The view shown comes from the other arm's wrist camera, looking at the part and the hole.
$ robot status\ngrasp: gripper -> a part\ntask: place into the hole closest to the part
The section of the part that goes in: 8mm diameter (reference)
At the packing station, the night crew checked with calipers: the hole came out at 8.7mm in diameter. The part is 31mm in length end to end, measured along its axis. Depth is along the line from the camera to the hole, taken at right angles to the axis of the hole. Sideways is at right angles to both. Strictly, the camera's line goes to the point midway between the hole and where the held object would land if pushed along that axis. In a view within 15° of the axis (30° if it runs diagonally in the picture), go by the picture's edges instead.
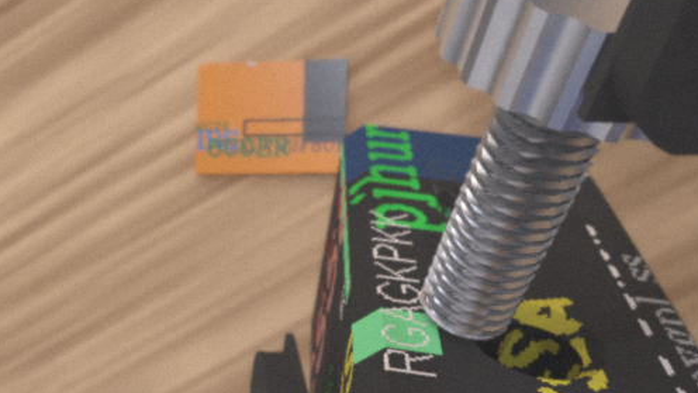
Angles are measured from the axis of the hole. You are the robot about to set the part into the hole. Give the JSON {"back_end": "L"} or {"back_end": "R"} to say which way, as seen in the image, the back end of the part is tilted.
{"back_end": "R"}
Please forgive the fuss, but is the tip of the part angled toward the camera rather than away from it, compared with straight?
No
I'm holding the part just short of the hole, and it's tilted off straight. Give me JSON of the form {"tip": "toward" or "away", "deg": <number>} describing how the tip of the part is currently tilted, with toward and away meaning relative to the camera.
{"tip": "away", "deg": 10}
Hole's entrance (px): [534, 338]
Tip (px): [463, 309]
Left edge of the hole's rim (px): [482, 322]
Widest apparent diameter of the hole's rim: 111 px
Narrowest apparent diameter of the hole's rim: 53 px
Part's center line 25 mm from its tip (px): [578, 55]
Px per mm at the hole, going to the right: 12.8
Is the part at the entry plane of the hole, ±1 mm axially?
Yes
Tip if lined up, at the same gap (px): [537, 329]
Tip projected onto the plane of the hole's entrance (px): [461, 317]
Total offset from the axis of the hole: 6.1 mm
